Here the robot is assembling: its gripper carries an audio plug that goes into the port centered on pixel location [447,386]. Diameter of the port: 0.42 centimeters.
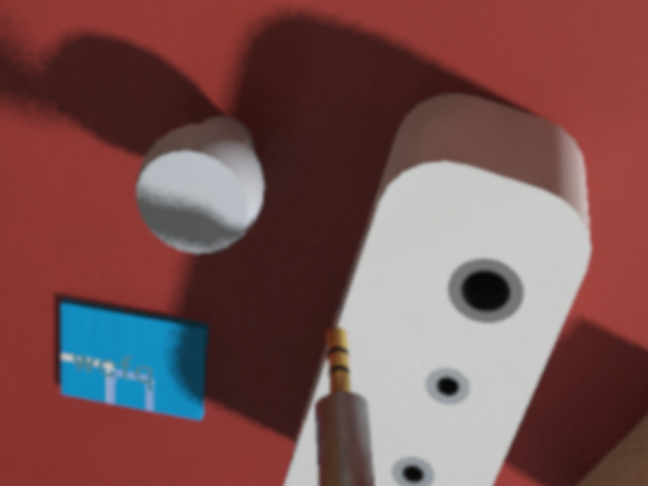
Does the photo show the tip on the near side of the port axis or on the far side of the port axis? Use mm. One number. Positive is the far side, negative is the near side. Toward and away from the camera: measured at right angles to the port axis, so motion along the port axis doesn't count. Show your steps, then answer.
Tip at x=336, y=330, port at x=447, y=386
Gap along the axis ≈ 9.7 mm
Pushed straight in, it lands at x=345, y=298
Its miss has a component of 64.6 px to the near side
Scale that way ≈ 4.7 px/mm
Offset = 64.6 / 4.7 = 13.7 mm
=> -13.7

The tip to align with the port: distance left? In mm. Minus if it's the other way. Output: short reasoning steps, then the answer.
Tip at x=336, y=330, port at x=447, y=386
Gap along the axis ≈ 9.7 mm
Pushed straight in, it lands at x=345, y=298
Its miss has a component of 117.2 px left
Scale that way ≈ 5.71 px/mm
Offset = 117.2 / 5.71 = 20.5 mm
=> -20.5

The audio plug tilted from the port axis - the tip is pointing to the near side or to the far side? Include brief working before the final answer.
If it were straight, the audio plug would be seen about 36° from end-on
It's seen about 56° from end-on
Its rear end leans 56 - 36 = 20° to the far side, so its tip points to the near side
=> Near side

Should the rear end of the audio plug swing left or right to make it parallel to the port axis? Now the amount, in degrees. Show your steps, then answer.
Tip at x=336, y=330
20 mm back along its center line: x=343, y=440
If it were straight, that would be at x=315, y=407
The difference has a component of 32.6 px right
At about 6.54 px/mm, that's 32.6 / 6.54 = 5.0 mm
Its rear end leans asin(5.0 / 20) = 14° that way, so its tip points left
=> Left, 14°
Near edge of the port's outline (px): x=449, y=376
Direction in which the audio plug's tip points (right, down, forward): [-0.04, -0.68, 0.73]
